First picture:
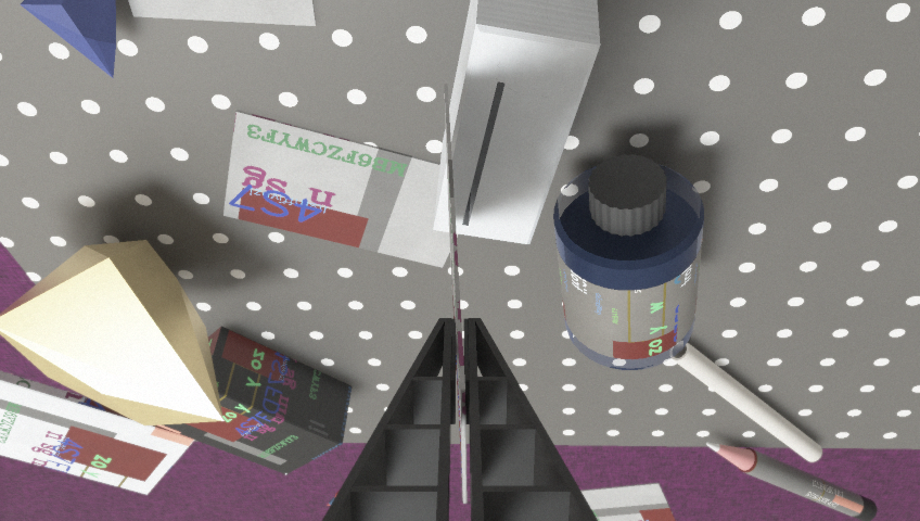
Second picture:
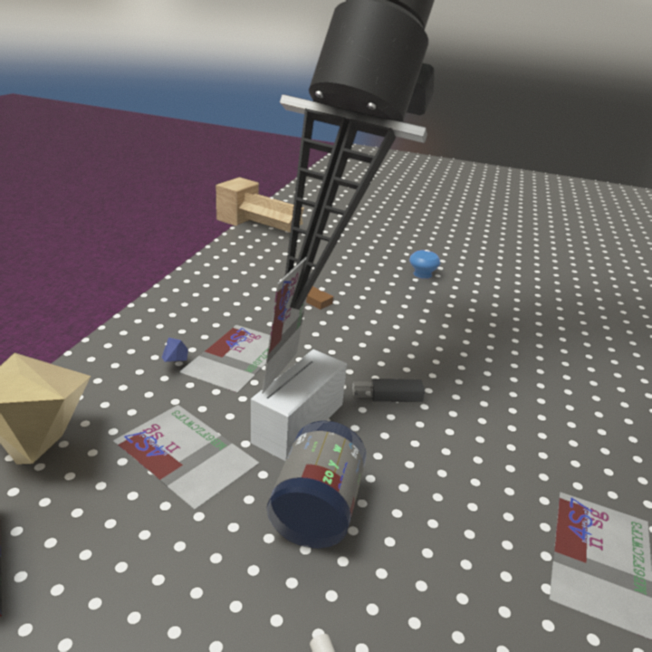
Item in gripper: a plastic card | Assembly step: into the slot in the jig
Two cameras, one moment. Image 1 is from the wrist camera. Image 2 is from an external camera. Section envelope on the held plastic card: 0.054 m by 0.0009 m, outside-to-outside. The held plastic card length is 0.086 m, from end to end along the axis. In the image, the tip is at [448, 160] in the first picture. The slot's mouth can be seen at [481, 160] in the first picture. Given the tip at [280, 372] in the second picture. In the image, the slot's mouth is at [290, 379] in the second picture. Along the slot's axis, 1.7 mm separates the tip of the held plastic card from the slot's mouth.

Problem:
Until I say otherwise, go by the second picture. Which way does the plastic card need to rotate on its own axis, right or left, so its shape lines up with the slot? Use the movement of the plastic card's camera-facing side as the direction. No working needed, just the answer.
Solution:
left

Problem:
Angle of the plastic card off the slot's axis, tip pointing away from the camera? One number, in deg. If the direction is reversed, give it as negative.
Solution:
3

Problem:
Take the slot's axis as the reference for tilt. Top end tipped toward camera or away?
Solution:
toward

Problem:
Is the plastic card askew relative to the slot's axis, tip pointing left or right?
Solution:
left

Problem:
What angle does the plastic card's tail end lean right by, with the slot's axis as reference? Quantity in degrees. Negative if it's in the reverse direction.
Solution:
5

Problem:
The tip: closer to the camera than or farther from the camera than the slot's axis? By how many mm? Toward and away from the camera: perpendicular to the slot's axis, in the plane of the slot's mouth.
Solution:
farther, 5 mm

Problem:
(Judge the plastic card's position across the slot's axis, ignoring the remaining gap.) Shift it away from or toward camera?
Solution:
Toward
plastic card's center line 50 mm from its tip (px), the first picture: [456, 312]
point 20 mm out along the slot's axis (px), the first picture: [478, 214]
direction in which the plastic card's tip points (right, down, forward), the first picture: [-0.05, -0.79, 0.62]
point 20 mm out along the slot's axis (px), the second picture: [292, 355]
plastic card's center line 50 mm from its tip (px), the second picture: [289, 313]
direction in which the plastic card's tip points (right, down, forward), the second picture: [-0.17, 0.82, 0.55]
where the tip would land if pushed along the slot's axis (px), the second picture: [280, 374]
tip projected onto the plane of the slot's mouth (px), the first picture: [448, 156]

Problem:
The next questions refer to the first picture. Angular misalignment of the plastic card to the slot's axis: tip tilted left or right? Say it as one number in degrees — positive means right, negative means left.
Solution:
-6

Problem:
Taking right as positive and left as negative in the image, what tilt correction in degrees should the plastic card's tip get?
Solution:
6°
